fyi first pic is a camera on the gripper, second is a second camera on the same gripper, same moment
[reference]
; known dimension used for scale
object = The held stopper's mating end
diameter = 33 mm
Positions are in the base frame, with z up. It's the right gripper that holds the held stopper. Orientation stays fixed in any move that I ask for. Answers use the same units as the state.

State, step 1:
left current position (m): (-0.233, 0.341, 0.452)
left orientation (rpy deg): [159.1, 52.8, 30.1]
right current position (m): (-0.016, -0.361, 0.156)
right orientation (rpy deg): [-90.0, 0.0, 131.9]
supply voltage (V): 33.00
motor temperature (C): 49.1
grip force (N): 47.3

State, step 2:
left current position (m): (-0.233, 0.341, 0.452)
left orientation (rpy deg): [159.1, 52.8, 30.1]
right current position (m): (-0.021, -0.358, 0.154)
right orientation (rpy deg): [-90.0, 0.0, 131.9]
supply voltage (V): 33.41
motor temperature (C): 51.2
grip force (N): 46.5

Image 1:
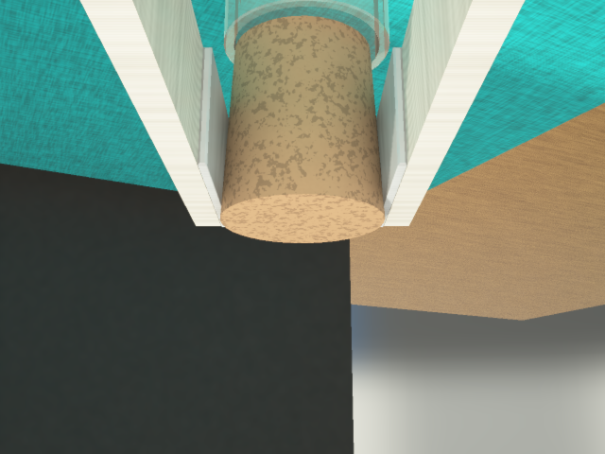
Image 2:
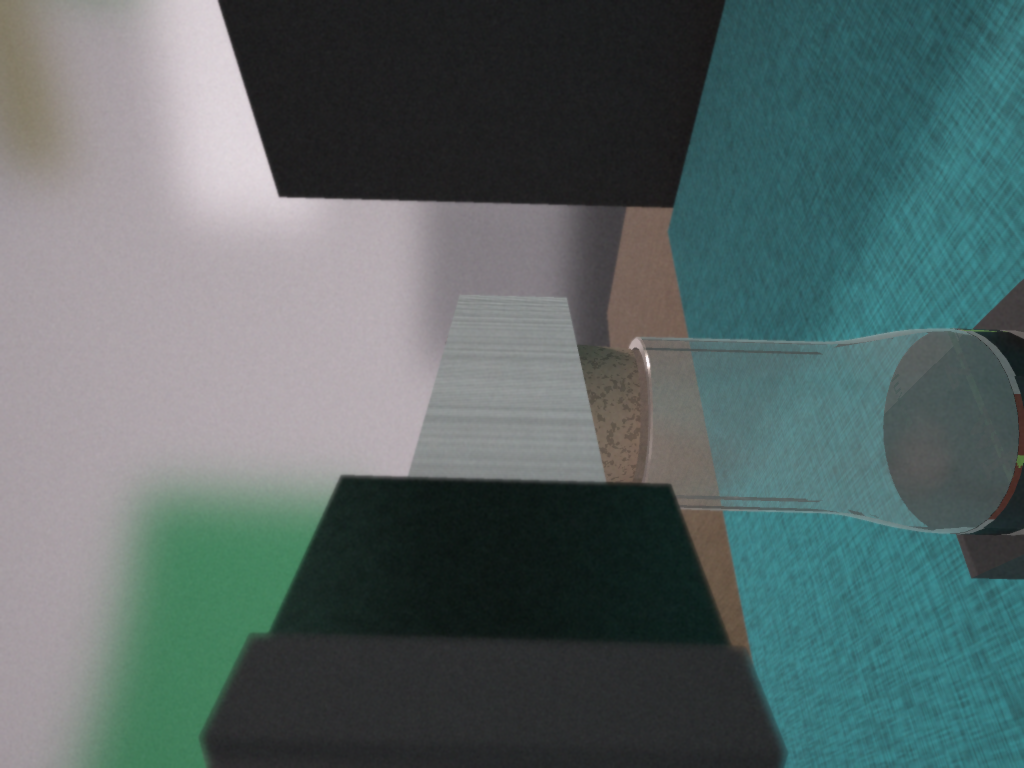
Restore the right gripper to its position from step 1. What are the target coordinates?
(-0.016, -0.361, 0.156)

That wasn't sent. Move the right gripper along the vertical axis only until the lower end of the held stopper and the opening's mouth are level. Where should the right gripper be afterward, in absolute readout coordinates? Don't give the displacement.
(-0.021, -0.358, 0.153)
